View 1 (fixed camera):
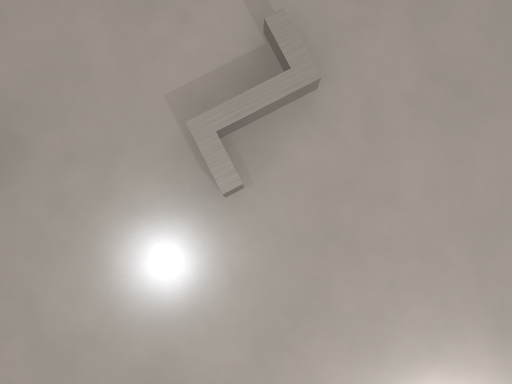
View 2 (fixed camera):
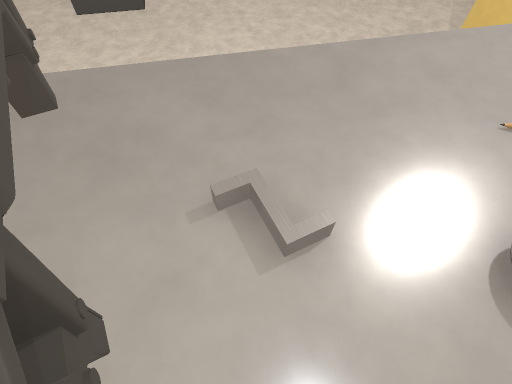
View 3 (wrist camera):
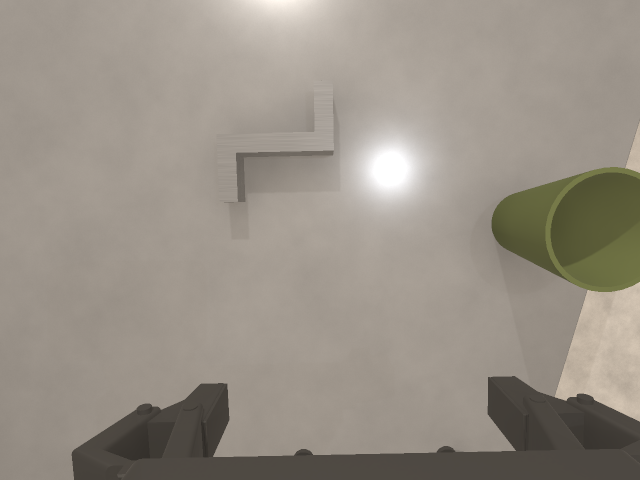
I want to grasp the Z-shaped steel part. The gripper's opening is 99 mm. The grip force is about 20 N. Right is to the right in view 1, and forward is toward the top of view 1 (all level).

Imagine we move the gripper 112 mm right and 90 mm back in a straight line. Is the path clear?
Yes
